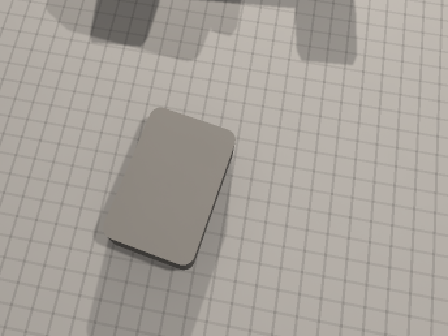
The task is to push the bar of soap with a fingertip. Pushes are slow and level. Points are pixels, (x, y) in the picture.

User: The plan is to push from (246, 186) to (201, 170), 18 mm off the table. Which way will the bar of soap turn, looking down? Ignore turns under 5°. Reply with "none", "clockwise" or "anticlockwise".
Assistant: anticlockwise
